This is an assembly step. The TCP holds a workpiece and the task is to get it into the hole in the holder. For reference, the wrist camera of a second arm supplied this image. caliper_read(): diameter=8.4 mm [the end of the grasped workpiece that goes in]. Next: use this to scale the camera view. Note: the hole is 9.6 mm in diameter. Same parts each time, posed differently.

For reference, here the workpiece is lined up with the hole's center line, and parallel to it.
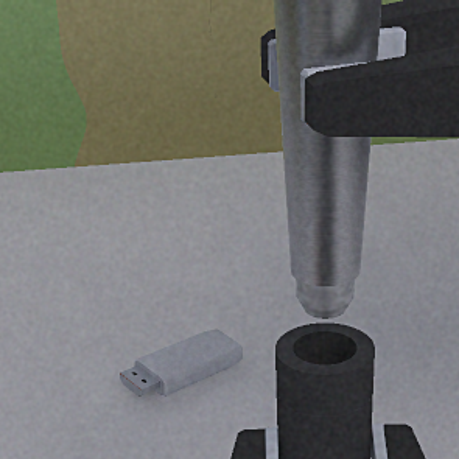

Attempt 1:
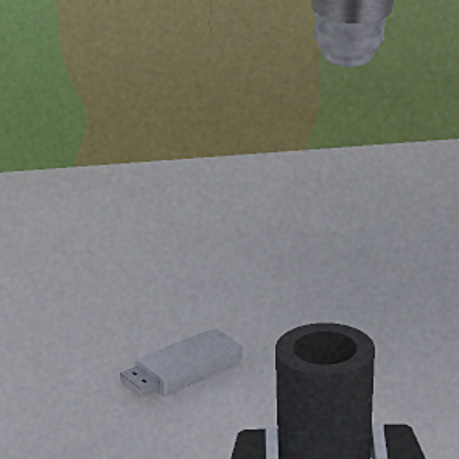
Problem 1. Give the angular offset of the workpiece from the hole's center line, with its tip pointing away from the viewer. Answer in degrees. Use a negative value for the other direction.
11
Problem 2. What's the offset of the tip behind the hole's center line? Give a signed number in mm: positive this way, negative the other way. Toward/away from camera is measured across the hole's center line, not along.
1.1
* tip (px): (347, 55)

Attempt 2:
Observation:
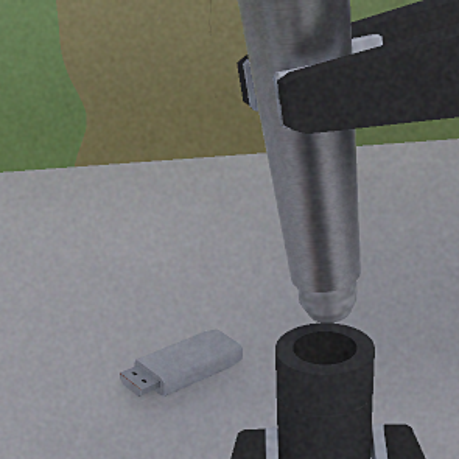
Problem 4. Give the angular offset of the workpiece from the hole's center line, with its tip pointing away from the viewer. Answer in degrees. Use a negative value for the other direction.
2
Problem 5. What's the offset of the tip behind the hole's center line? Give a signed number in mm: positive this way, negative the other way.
-1.2
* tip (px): (330, 311)

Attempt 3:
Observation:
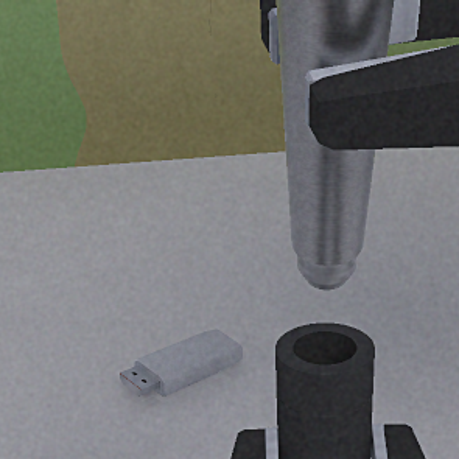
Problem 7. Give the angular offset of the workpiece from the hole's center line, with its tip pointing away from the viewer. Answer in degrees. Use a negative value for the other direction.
15
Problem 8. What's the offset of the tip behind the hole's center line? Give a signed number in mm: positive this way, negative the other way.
-0.4
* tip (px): (326, 275)

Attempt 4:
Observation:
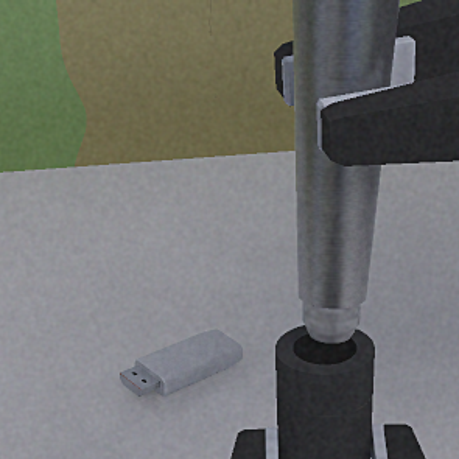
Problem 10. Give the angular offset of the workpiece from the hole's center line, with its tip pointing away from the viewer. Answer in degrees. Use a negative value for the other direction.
-7
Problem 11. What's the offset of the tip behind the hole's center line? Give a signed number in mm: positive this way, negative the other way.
-1.1
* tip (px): (330, 334)

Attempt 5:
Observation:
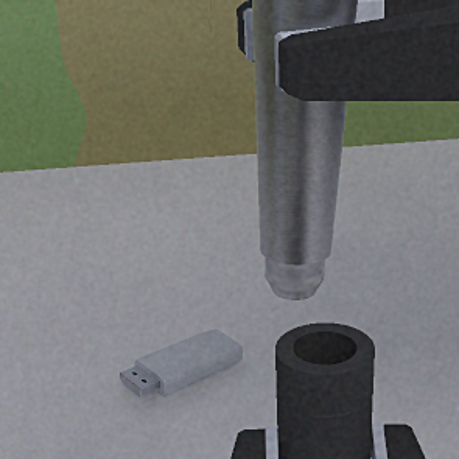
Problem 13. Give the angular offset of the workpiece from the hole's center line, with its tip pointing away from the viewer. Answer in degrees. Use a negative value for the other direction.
-3
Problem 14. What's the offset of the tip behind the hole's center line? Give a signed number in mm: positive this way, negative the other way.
-1.5
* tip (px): (294, 290)

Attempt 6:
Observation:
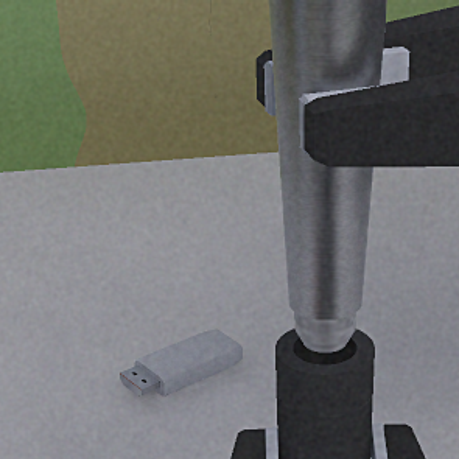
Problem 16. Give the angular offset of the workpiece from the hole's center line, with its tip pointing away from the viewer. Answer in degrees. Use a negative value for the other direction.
0
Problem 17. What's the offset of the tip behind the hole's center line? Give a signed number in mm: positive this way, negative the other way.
-8.7
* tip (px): (325, 341)

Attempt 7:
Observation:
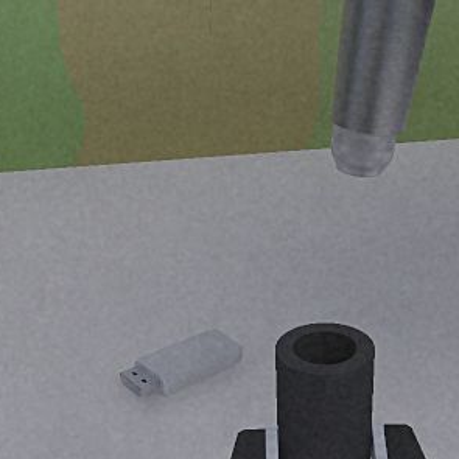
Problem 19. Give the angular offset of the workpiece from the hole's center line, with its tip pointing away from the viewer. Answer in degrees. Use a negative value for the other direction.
-4
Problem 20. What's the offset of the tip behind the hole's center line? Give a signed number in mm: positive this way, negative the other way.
1.6
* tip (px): (358, 170)
